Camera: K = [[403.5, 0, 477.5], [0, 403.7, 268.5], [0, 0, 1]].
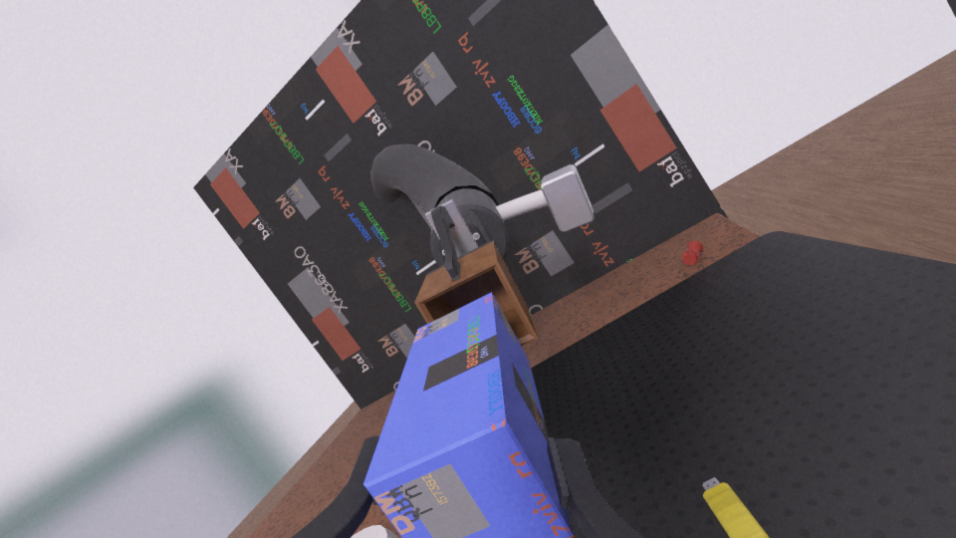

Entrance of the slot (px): (477, 320)
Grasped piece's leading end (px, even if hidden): (474, 344)
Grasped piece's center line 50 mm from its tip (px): (472, 412)
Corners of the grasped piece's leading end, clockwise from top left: (420, 328), (491, 293), (526, 359), (458, 391)
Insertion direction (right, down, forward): [0.00, -0.26, 0.96]
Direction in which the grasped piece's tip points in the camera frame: [0.00, -0.26, 0.97]
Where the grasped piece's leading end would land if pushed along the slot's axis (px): (474, 321)
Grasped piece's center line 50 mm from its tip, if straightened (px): (472, 413)

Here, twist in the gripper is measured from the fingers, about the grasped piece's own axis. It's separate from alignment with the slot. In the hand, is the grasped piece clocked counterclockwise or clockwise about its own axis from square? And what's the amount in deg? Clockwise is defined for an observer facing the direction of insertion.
Counterclockwise, 29°

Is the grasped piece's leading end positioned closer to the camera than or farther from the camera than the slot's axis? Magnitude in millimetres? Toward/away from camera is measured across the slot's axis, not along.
Farther, 0.7 mm

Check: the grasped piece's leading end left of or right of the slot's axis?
Left

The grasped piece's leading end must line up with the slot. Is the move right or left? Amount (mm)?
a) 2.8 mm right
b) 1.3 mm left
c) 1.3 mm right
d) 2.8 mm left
c

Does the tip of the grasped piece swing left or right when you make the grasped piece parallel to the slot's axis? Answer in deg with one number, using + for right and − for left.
0
